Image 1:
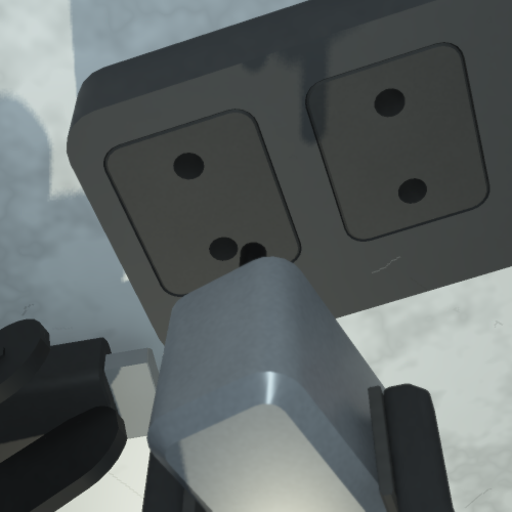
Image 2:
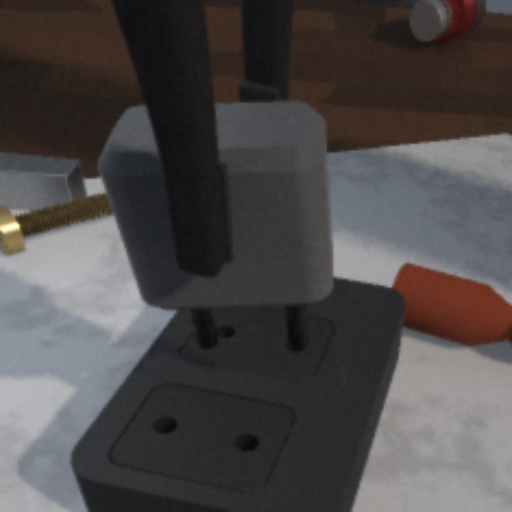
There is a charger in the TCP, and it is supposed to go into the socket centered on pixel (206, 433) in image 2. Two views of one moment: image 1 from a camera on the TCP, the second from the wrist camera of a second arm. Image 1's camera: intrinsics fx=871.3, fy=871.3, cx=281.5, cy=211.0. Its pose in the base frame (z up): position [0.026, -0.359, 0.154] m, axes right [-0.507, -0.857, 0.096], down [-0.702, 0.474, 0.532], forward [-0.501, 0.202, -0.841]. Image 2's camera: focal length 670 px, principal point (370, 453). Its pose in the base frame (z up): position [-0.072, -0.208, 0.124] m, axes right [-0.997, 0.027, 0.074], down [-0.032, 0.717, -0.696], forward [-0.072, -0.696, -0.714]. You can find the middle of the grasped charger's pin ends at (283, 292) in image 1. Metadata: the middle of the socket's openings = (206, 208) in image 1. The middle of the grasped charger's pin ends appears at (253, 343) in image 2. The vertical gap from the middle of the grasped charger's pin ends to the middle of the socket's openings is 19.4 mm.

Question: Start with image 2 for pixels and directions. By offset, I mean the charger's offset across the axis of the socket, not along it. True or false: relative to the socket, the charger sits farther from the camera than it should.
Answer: True
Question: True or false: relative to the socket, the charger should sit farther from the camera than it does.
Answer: False
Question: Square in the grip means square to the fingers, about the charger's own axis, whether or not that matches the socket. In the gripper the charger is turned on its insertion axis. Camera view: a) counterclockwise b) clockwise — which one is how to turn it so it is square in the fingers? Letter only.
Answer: b
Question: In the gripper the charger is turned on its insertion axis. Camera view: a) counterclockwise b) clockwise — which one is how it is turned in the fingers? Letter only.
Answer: a
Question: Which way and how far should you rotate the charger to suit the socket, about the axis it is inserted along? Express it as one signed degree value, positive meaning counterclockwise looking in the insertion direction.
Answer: -14°
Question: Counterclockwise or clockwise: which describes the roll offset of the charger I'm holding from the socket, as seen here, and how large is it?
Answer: Counterclockwise, 14°.
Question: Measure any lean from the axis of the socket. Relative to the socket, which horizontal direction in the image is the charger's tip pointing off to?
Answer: Right
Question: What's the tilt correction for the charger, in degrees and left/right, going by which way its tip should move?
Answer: 6° left
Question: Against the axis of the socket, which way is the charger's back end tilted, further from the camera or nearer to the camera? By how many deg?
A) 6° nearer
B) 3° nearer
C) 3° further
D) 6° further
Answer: B
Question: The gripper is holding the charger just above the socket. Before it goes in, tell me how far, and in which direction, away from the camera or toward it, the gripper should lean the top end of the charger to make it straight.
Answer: 3 degrees, away from the camera
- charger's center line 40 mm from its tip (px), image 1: (281, 472)
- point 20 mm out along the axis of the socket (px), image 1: (209, 273)
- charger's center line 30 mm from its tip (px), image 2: (229, 211)
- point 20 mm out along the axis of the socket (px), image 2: (195, 362)
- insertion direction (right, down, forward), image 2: [-0.07, 0.70, 0.71]
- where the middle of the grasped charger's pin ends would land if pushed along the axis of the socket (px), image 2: (258, 411)
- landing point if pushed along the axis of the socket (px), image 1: (273, 229)
